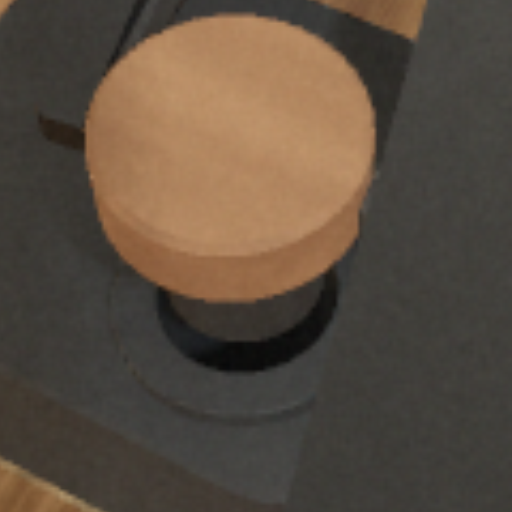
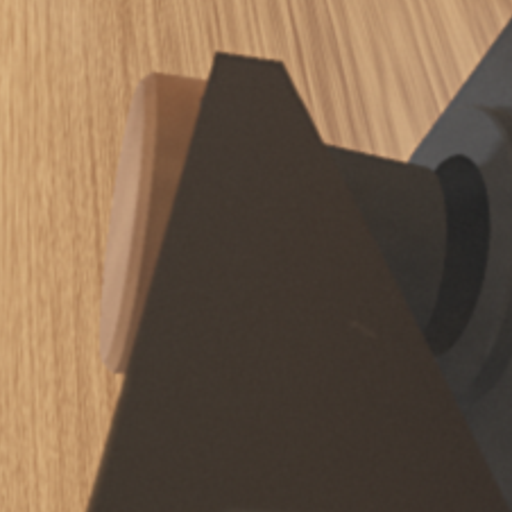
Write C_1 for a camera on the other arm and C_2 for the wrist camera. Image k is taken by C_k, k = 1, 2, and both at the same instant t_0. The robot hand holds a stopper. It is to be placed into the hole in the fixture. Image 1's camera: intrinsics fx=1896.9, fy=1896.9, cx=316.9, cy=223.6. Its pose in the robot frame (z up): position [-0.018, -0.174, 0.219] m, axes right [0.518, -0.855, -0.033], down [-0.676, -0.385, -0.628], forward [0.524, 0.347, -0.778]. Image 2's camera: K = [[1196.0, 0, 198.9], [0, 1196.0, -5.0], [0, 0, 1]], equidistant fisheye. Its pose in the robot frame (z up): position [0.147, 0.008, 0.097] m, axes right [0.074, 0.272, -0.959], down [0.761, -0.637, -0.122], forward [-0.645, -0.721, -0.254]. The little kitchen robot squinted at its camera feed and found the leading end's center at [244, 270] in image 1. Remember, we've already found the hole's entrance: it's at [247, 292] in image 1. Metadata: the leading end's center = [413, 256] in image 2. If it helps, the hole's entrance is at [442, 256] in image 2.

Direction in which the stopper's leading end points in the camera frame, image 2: [0.98, 0.15, 0.12]
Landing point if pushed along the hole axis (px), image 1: [248, 286]

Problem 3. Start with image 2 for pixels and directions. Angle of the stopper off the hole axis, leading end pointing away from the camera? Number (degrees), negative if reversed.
-4

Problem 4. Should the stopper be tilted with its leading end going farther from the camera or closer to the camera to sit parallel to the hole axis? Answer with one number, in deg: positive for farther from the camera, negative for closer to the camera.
+4
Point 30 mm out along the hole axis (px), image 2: [166, 210]

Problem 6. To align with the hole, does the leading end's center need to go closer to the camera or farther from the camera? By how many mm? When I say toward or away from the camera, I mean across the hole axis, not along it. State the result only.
0.7 mm farther
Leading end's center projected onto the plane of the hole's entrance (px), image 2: [443, 260]

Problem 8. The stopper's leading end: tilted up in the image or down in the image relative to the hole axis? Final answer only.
Up

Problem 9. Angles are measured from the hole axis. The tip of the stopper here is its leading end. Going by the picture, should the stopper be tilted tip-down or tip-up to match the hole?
tip-down
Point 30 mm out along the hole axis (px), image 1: [212, 146]
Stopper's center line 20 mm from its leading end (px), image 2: [225, 234]

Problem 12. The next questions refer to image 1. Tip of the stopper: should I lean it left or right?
Right.

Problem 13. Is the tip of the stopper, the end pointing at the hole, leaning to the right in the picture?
No

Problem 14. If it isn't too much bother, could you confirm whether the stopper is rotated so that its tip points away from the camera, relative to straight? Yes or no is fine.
Yes
